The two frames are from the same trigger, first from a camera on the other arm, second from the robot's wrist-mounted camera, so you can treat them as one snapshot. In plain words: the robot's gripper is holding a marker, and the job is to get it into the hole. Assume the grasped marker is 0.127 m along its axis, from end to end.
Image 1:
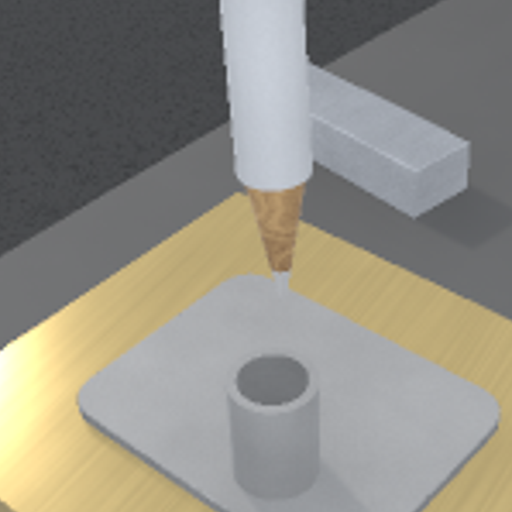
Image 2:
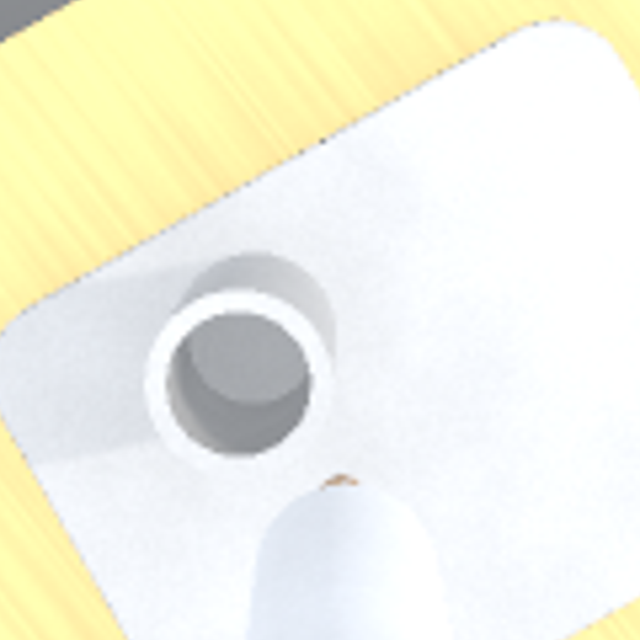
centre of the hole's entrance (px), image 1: (272,379)
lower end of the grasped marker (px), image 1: (282,295)
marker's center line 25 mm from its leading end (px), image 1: (276,199)
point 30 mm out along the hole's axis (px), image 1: (267,270)
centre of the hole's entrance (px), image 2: (238,384)
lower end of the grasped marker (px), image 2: (340,478)
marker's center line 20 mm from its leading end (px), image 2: (343,534)
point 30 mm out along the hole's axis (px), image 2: (215,454)
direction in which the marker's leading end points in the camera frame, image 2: [-0.03, 0.02, 1.00]
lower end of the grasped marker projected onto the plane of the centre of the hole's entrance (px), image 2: (342,446)
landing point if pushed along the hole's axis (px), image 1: (284,339)

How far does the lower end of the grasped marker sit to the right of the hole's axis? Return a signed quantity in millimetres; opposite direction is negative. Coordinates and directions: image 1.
2.9

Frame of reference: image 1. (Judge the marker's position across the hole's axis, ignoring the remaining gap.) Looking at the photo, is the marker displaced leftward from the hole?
No

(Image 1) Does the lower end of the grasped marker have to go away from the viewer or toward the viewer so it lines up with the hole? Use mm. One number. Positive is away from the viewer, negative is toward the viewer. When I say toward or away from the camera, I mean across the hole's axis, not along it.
-13.0

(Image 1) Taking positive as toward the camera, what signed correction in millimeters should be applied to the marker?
+13.0 mm

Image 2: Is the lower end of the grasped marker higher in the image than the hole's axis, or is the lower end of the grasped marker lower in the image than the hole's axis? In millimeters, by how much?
lower, 6.8 mm

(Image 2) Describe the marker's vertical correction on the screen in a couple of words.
Move it up
